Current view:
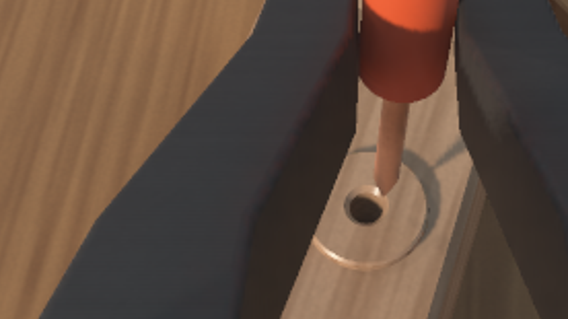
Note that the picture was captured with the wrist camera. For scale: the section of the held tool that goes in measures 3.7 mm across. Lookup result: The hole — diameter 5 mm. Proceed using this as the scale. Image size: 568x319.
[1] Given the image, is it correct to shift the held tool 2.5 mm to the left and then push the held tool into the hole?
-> No. Tilt the held tool's back end 3.2° to the left, pivoting on its tip. Then make that move, and slide it straight in.
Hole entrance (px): (366, 205)
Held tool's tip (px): (383, 195)
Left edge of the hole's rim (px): (349, 205)
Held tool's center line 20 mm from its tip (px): (393, 121)
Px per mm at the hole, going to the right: 6.8
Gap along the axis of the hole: 3.2 mm
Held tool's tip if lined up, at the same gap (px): (366, 194)
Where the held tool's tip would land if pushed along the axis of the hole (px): (383, 205)
